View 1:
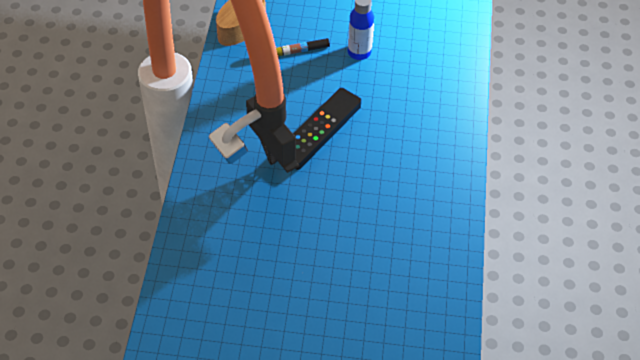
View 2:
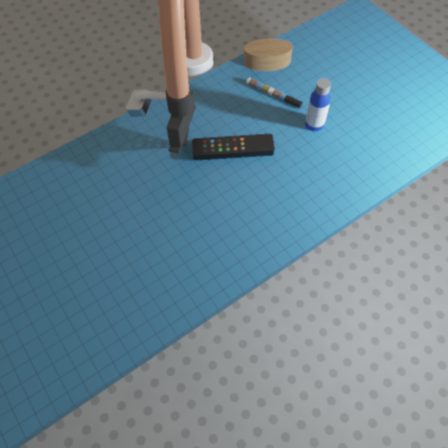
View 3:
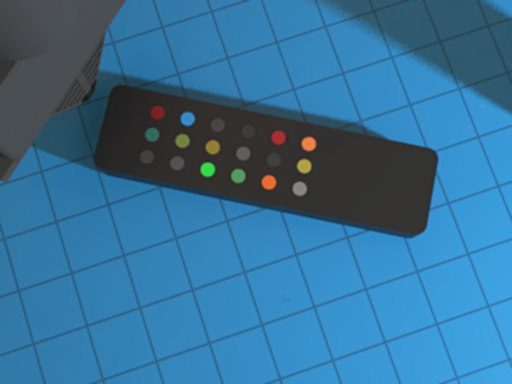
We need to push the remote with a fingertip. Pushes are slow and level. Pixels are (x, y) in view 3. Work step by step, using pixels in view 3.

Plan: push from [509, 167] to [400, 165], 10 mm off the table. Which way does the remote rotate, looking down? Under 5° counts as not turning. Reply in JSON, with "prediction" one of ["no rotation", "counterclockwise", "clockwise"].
Center of mass: [265, 162]
The line of the push goes through the center of mass.
That leaves almost no lever to turn it.
Answer: {"prediction": "no rotation"}
